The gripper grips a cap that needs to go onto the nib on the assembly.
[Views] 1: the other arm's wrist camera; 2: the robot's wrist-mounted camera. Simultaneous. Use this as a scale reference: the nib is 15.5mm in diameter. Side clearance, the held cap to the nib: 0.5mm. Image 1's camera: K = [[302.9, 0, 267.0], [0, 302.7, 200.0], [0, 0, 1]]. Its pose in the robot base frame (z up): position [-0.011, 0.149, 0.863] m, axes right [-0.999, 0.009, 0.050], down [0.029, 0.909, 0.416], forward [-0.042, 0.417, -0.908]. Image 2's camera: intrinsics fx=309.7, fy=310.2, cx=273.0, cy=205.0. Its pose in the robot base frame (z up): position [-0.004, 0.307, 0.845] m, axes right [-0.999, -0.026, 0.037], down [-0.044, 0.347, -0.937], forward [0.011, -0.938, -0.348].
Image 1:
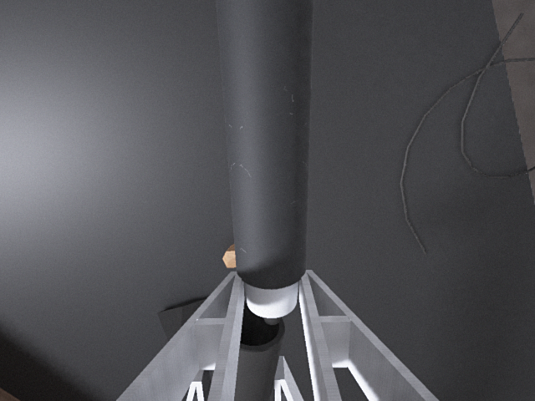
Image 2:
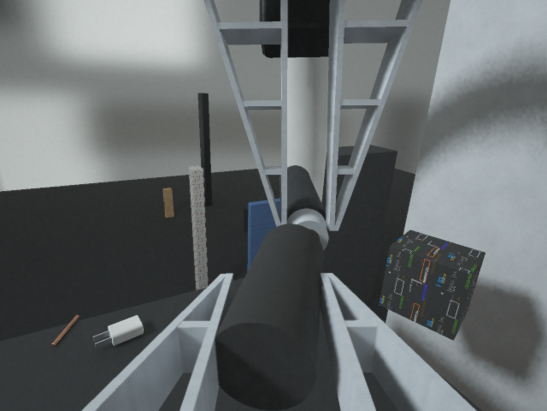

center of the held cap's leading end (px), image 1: [251, 322]
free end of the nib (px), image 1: [272, 318]
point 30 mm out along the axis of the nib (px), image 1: [273, 389]
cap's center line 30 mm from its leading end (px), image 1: [240, 390]
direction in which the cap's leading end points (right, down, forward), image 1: [0.14, -0.91, -0.38]
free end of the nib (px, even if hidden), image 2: [310, 248]
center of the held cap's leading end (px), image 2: [292, 252]
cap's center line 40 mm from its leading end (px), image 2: [267, 341]
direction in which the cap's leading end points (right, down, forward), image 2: [0.18, -0.31, 0.93]
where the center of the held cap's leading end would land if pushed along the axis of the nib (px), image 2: [291, 249]
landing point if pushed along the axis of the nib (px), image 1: [251, 317]
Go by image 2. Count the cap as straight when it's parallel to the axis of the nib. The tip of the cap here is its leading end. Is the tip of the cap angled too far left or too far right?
Too far right
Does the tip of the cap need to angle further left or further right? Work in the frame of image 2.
Further left
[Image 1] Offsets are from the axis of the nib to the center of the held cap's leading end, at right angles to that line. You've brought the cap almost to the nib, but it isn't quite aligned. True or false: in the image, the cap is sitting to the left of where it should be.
True
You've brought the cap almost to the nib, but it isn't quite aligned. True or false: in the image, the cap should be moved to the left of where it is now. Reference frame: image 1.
False
